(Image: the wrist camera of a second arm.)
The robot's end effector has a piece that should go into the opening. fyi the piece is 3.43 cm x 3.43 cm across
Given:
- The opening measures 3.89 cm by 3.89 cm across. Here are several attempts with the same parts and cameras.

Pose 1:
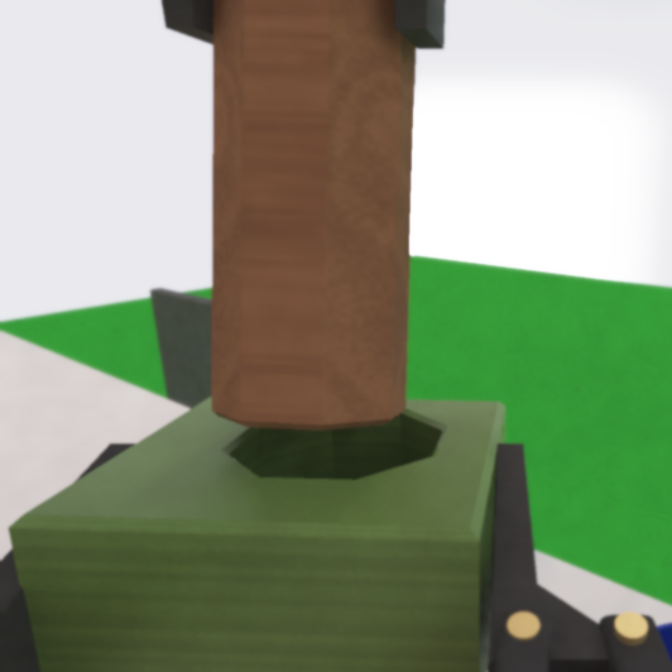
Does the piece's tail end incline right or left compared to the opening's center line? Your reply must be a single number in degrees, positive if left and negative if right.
-5
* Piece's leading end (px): (312, 415)
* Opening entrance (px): (340, 437)
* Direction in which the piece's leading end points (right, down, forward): [-0.04, 1.00, 0.09]

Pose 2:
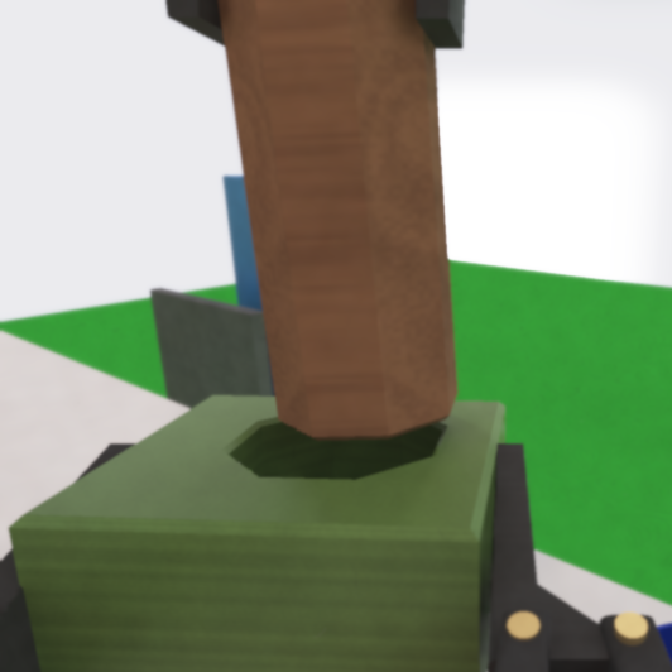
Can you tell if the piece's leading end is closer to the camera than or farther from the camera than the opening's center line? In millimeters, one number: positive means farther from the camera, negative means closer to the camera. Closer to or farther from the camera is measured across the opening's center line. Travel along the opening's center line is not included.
5
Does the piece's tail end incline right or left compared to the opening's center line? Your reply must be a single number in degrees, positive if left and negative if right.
3
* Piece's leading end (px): (372, 410)
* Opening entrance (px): (340, 437)
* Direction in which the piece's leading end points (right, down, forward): [0.04, 0.96, 0.29]

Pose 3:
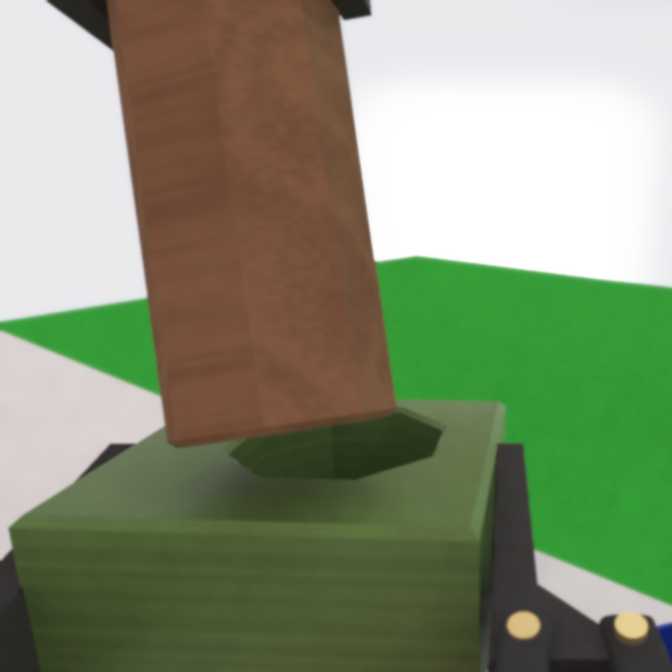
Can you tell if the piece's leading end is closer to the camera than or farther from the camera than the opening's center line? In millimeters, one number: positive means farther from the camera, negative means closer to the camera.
-20
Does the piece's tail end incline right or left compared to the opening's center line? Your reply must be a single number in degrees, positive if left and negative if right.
4
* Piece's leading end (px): (286, 431)
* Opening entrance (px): (340, 437)
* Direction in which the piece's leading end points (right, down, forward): [0.15, 0.99, -0.02]

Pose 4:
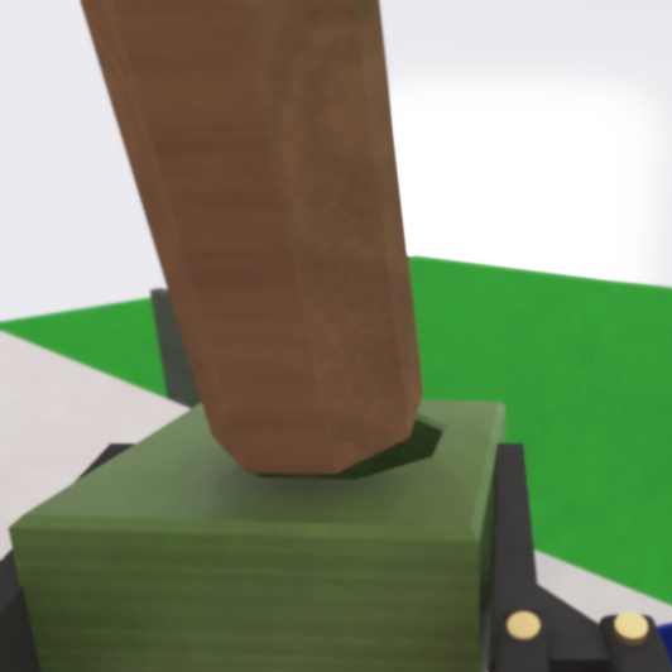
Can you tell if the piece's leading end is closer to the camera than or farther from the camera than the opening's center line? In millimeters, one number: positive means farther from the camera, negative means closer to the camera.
-13
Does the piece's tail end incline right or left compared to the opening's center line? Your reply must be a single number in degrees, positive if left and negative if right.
6
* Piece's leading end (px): (323, 418)
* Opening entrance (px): (340, 437)
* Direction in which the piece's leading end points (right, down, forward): [0.03, 0.86, 0.51]

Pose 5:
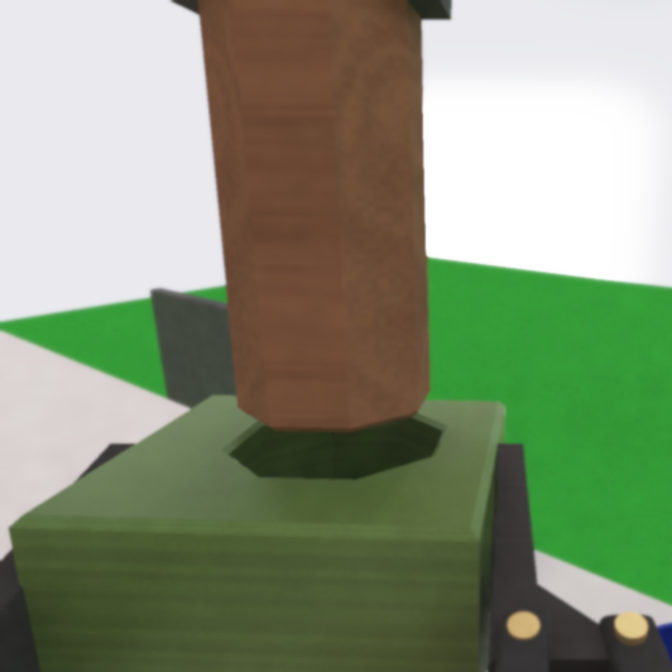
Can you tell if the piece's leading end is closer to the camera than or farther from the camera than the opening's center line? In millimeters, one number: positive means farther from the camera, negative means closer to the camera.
0
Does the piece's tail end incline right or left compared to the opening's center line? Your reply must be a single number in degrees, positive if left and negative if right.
0
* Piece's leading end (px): (338, 404)
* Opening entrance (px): (340, 437)
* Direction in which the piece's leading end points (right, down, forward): [-0.01, 0.96, 0.26]

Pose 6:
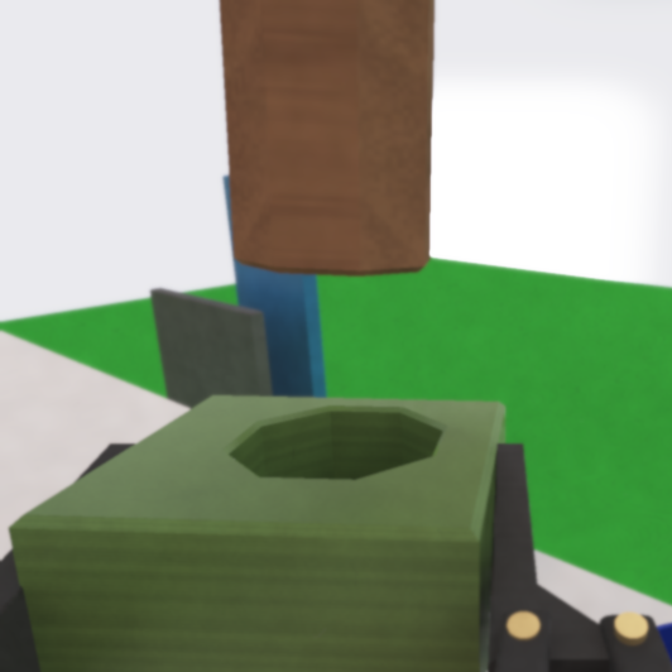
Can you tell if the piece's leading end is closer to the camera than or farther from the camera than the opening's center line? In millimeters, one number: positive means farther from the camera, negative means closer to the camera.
2
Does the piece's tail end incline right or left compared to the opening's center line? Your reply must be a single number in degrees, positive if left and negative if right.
-2
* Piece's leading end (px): (338, 264)
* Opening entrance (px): (340, 437)
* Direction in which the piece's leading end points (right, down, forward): [-0.05, 0.96, 0.27]

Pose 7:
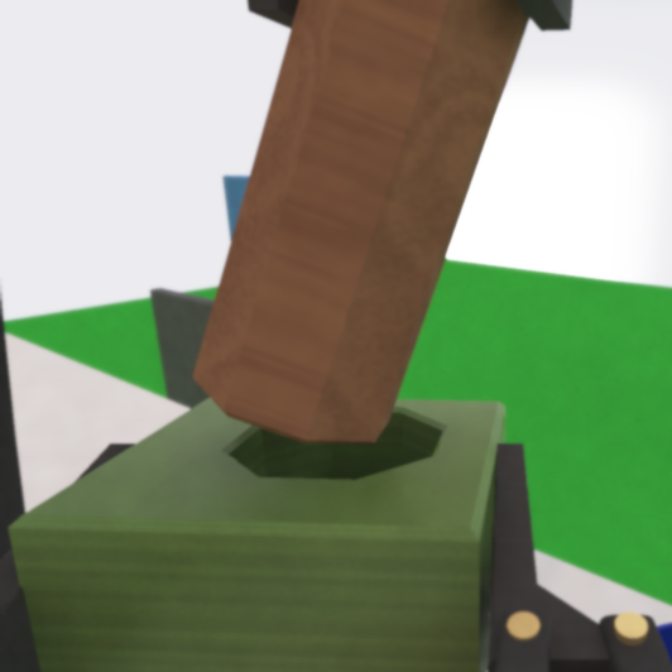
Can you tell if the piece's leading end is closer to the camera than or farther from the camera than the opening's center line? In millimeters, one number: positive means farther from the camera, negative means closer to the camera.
-3
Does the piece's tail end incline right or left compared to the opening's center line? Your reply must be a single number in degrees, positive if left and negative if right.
-20
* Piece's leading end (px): (295, 405)
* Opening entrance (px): (340, 437)
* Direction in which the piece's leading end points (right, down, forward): [-0.35, 0.91, 0.20]

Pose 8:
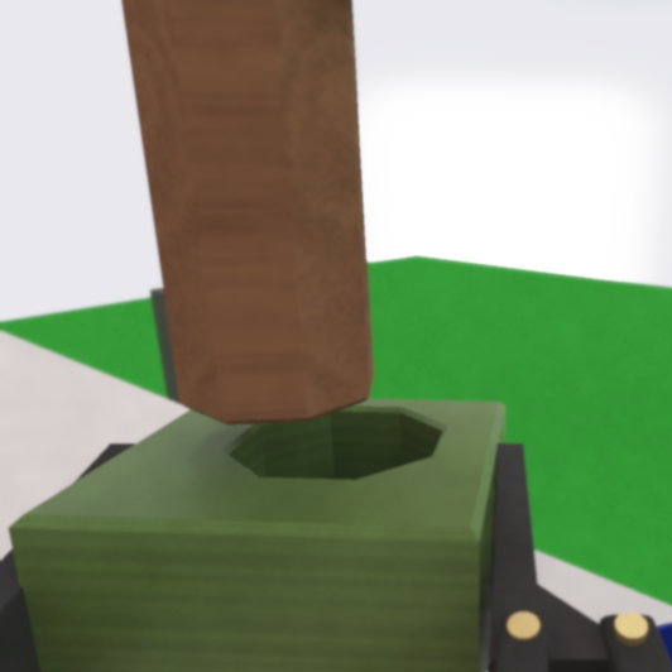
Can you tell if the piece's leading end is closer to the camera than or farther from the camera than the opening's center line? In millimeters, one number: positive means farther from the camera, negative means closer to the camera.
3
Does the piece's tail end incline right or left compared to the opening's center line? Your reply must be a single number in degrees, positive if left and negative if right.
1
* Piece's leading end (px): (283, 394)
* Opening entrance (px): (340, 437)
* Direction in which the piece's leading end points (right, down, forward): [-0.01, 0.95, 0.30]
